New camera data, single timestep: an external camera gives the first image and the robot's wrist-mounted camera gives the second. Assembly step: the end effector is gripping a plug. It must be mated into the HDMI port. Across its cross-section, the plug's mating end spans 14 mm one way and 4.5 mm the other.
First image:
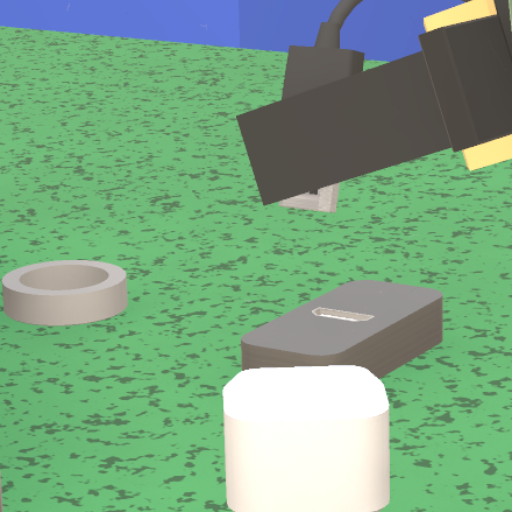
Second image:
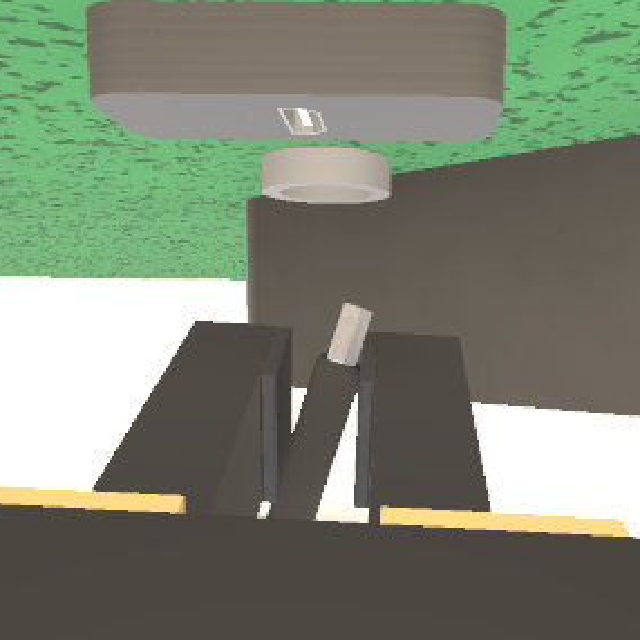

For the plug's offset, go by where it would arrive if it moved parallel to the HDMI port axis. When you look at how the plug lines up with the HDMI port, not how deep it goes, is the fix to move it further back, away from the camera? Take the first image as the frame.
Yes
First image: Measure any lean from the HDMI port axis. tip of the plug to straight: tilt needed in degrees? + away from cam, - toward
+16°
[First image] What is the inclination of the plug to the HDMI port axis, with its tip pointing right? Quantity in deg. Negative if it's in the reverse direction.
-9
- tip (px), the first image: (304, 209)
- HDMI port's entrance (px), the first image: (340, 315)
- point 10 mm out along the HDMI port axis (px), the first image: (340, 274)
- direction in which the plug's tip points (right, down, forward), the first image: [-0.13, 0.99, 0.06]
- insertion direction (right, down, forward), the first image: [0.05, 0.95, 0.31]
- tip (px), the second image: (359, 307)
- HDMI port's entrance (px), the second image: (304, 121)
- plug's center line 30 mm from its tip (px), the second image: (303, 481)
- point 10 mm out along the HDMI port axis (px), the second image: (304, 190)
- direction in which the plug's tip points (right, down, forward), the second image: [0.32, -0.94, -0.15]
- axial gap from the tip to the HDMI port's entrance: 27.4 mm
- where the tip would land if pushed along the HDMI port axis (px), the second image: (360, 129)
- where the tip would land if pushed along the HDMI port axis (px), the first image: (307, 321)
